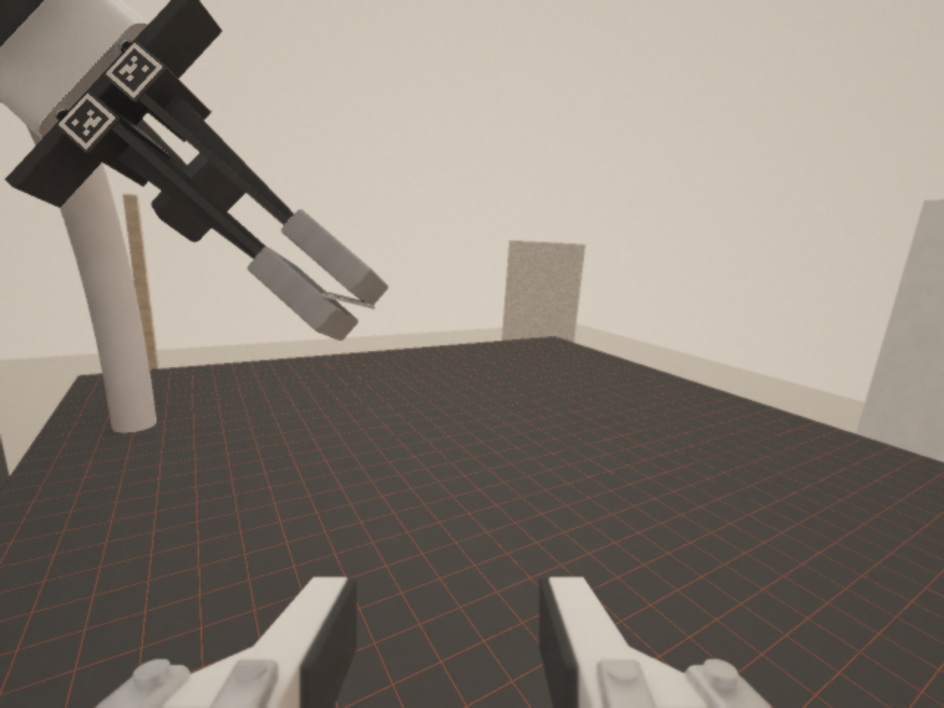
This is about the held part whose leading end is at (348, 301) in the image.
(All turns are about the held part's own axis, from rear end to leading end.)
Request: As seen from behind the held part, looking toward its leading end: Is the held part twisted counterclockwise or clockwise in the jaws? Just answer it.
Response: clockwise

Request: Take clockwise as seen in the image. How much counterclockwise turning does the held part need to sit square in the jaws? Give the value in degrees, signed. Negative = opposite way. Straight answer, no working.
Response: -27

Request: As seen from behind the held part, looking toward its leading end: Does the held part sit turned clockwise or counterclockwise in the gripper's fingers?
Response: clockwise
